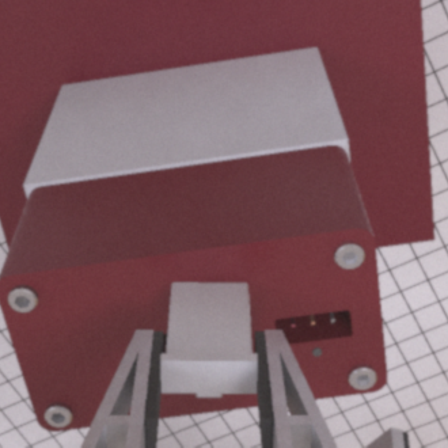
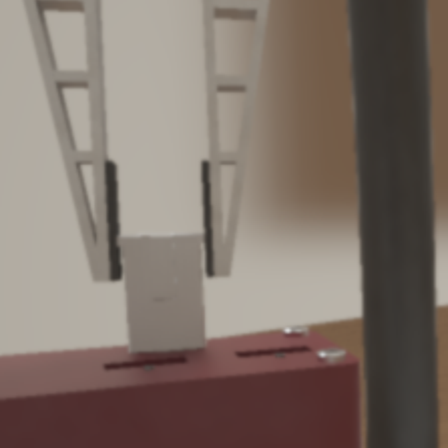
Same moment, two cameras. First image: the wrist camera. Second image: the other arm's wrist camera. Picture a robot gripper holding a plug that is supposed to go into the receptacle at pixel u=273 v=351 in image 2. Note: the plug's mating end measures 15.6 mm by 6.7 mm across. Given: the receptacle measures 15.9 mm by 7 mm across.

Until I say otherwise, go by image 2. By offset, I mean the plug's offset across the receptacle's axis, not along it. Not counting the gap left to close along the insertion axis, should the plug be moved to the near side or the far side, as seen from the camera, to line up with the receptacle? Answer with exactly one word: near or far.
near

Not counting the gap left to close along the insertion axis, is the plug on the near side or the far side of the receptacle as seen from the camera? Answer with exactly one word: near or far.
far

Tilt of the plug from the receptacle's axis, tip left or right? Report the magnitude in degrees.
right, 1 degree

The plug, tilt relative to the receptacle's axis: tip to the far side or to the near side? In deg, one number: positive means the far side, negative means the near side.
-2

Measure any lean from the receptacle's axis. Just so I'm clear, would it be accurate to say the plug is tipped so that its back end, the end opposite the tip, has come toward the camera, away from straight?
No

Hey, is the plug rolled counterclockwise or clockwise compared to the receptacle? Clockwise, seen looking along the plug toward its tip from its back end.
clockwise

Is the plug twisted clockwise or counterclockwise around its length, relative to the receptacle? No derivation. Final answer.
clockwise
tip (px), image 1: (209, 295)
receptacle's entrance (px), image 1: (313, 327)
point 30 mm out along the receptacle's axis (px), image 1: (332, 435)
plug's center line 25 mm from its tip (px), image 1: (209, 376)
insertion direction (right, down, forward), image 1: [0.00, -0.43, 0.91]
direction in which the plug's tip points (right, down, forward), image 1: [0.01, -0.39, 0.92]
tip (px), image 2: (168, 349)
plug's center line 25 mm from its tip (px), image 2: (162, 235)
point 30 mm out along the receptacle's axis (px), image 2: (269, 214)
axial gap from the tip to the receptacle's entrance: 0 mm
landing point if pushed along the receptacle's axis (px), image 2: (168, 350)
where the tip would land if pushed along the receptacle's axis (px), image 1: (209, 294)

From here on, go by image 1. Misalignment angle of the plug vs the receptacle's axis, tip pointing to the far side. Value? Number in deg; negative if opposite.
+2
